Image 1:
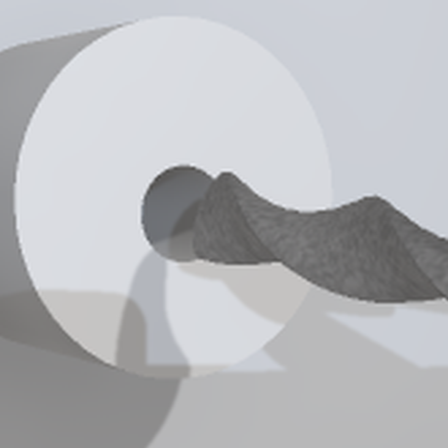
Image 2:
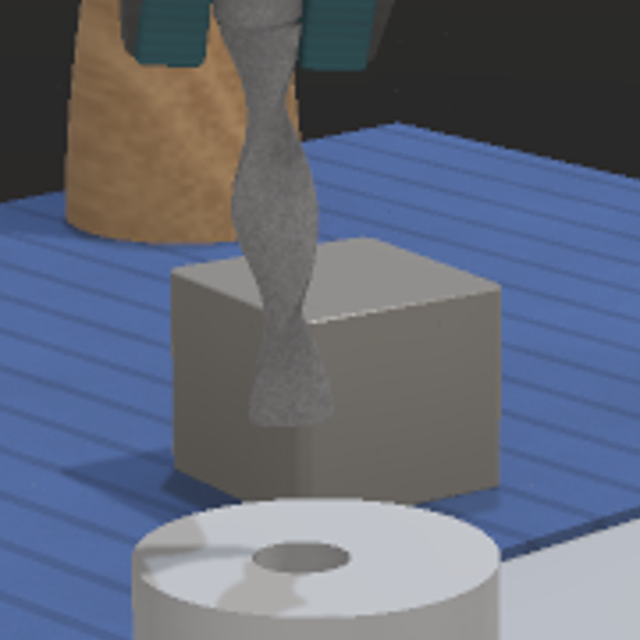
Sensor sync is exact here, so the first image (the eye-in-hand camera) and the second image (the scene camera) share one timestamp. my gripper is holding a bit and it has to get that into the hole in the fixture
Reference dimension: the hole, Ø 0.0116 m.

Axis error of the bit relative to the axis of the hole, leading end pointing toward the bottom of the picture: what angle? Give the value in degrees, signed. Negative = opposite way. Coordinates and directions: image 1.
-5
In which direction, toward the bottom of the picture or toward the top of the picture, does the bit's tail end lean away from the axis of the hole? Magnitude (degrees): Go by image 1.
5 degrees down
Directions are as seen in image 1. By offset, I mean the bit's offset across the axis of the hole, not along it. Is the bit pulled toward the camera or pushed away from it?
pulled
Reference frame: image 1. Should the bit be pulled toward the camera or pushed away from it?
pushed
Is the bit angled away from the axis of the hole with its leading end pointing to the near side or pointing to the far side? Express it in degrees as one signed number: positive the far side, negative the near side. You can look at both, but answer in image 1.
-4
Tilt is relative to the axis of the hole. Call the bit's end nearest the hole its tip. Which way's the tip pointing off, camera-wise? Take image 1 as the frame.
Toward the camera.
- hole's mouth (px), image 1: (184, 213)
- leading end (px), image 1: (214, 215)
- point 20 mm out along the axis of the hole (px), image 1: (273, 218)
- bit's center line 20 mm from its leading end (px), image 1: (325, 239)
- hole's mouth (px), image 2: (301, 557)
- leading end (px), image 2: (291, 419)
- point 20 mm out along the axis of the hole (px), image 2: (300, 394)
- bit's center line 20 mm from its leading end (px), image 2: (278, 257)
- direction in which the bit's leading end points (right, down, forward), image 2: [0.04, 0.91, 0.41]
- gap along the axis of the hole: 1.55 cm
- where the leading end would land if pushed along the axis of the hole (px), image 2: (292, 544)
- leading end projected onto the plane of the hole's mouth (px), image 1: (148, 212)
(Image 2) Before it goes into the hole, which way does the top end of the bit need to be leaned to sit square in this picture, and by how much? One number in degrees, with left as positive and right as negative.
-4°
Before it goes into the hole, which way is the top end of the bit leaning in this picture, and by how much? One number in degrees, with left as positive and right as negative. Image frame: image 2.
4°
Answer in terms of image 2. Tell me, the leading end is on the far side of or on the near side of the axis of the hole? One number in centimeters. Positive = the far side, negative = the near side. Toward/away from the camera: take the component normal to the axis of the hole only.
0.47
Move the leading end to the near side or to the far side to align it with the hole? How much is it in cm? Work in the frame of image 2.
0.47 cm to the near side
